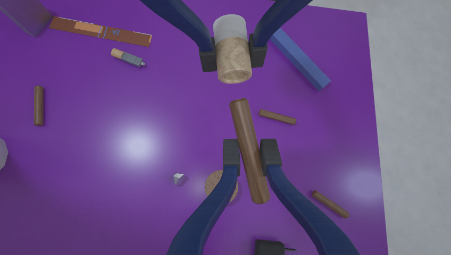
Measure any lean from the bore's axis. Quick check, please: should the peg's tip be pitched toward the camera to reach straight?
No
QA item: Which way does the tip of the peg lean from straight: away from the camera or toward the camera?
The tip leans 15° toward the camera.
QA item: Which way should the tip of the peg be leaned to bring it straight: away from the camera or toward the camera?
The tip should be leaned 15° away from the camera.
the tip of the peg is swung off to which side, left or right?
left
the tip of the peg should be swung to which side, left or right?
right
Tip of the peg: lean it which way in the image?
Right
